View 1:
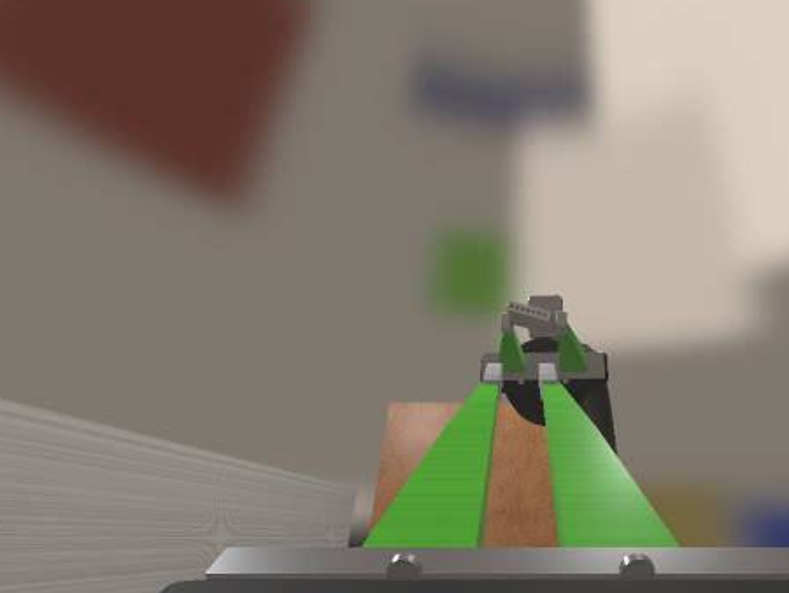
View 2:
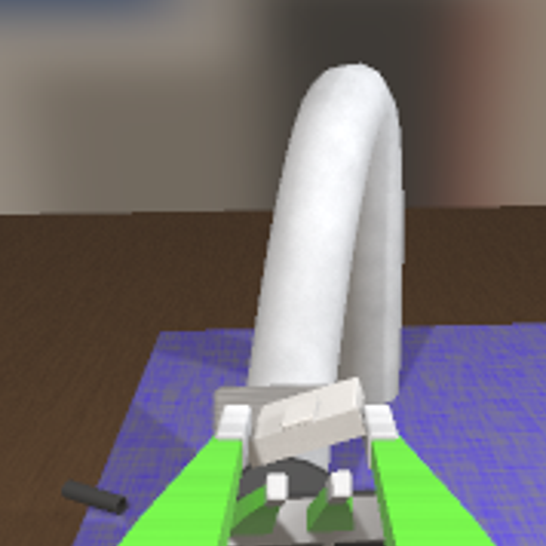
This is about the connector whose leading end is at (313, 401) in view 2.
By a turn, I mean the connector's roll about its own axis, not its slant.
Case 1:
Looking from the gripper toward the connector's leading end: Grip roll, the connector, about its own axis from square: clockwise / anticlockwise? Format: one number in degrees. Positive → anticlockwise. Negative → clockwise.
19.6
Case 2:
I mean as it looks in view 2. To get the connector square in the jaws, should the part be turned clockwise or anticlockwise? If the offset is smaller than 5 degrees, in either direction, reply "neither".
Clockwise
